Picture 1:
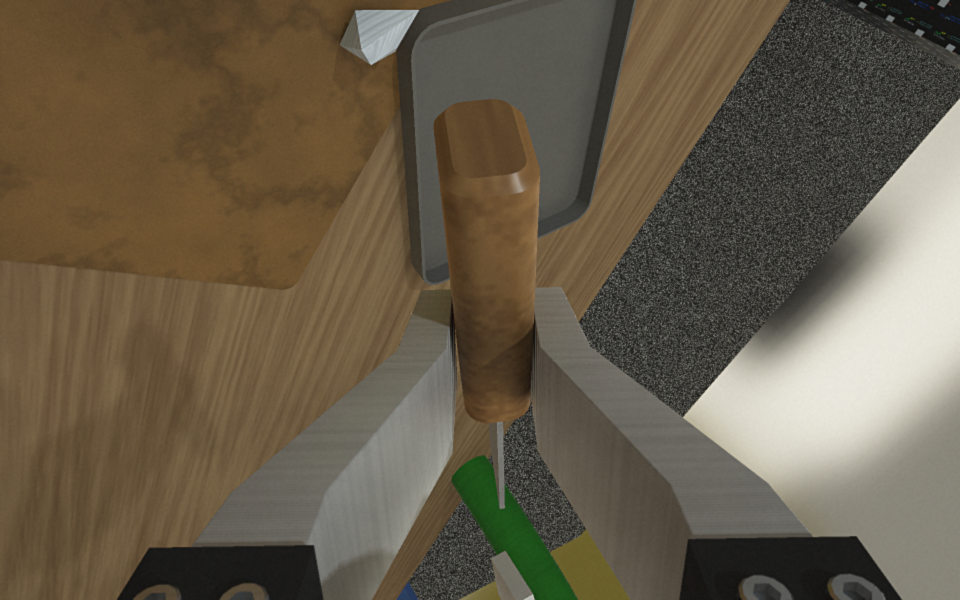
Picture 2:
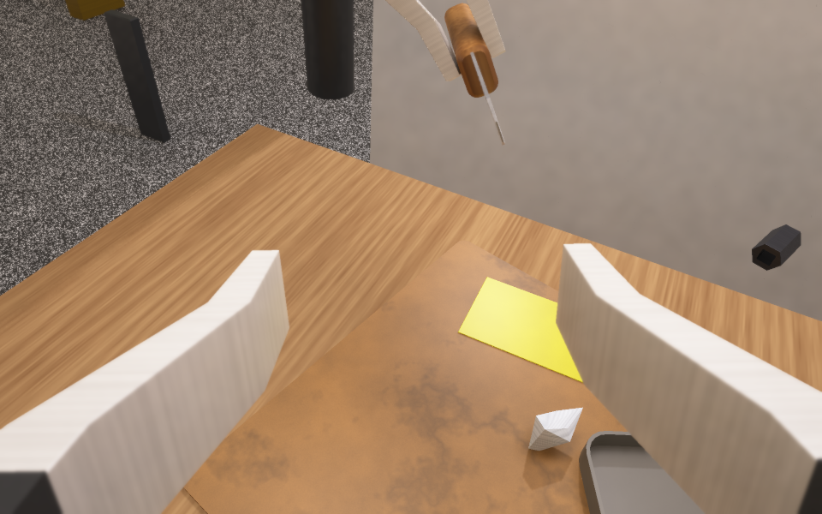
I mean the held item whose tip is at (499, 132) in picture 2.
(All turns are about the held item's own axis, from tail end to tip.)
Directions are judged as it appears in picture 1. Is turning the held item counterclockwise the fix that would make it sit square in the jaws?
No

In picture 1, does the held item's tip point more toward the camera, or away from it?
Away

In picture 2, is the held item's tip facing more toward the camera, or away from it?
Toward

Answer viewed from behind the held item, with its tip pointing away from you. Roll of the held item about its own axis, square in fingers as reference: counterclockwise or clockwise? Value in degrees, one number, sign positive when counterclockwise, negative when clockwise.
+6.6

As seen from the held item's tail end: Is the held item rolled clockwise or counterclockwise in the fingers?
Counterclockwise
